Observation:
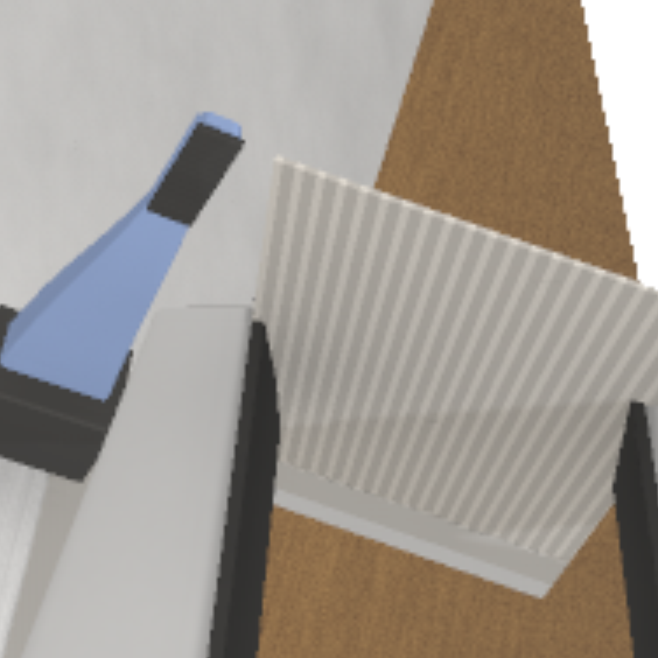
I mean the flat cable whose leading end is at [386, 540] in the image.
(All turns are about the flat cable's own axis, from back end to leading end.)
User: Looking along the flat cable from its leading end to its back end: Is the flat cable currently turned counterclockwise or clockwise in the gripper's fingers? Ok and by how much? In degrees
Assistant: counterclockwise, 18°
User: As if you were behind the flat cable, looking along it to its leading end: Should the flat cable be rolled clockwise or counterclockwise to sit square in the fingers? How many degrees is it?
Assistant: counterclockwise, 18°
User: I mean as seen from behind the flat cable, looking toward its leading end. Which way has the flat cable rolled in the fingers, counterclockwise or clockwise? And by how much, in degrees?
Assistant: clockwise, 18°
